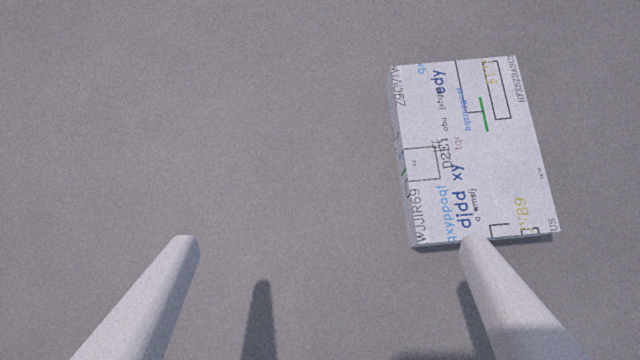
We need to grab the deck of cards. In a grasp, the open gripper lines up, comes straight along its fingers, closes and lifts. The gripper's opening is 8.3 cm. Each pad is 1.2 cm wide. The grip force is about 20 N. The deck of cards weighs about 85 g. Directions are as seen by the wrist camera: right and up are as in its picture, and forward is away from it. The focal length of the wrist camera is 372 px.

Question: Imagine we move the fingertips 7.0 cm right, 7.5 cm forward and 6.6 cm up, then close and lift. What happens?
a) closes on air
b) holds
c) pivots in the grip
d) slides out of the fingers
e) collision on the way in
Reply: b

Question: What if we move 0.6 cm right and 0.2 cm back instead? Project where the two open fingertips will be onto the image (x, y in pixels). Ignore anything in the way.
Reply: (215, 247) and (481, 247)

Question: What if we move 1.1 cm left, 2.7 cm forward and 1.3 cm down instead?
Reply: (191, 266) and (404, 266)

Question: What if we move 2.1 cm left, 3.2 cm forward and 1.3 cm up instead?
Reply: (172, 199) and (377, 198)

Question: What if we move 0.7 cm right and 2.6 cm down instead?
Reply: (219, 328) and (480, 330)

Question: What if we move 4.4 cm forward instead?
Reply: (231, 228) and (422, 228)

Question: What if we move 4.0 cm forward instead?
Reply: (229, 228) and (424, 228)

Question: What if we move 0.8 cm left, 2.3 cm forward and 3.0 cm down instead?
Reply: (197, 315) and (415, 316)

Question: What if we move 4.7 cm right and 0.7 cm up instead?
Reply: (345, 223) and (609, 223)
